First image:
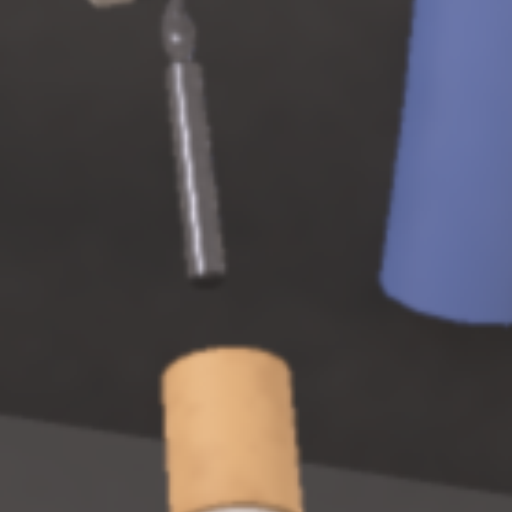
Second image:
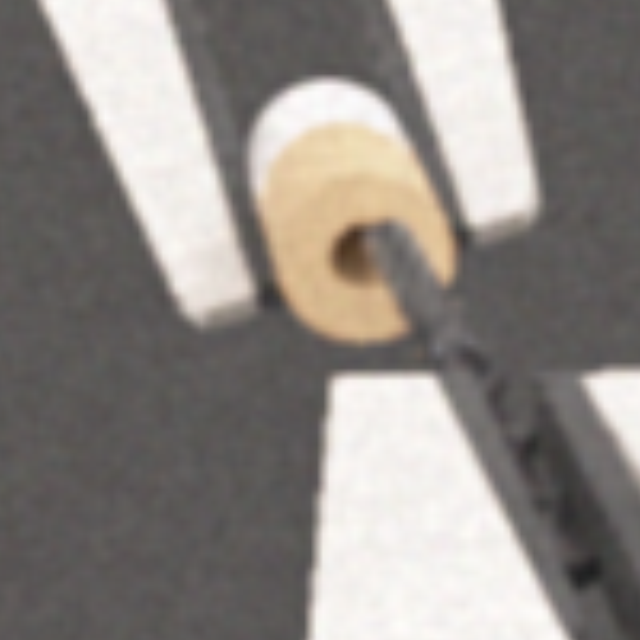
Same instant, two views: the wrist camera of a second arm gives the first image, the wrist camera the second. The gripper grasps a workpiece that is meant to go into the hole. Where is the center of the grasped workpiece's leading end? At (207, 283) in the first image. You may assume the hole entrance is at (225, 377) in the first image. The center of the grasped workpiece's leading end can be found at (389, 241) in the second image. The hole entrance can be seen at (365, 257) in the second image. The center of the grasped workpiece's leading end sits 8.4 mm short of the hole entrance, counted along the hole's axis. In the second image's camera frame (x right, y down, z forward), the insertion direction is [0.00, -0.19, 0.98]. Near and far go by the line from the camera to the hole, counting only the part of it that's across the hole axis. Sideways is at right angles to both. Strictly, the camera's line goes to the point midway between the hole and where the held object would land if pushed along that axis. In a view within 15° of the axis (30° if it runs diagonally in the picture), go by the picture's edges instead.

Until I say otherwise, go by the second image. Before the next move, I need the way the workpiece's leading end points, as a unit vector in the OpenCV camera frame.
[-0.04, -0.19, 0.98]

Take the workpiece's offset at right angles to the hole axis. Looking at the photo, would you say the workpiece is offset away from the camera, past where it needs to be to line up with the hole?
No

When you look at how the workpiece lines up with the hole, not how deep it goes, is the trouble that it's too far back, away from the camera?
No

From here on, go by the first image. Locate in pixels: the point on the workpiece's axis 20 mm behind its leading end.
(188, 111)

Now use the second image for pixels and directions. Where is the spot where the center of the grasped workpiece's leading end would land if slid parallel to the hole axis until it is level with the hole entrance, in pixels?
(374, 205)

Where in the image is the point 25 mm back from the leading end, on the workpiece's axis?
(458, 364)

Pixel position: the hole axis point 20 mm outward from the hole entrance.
(401, 351)

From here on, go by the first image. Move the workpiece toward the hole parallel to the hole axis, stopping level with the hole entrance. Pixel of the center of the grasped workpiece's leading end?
(213, 361)

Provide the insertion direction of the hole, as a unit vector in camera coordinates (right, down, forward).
[0.00, 0.87, -0.50]

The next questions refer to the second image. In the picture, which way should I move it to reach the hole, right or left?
left

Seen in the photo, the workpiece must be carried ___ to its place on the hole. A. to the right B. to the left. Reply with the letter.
B

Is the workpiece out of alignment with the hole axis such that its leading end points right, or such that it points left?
Left

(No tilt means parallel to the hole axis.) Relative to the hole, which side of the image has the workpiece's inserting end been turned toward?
Left

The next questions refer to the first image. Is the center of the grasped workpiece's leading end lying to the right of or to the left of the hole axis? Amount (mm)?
1.1 mm left
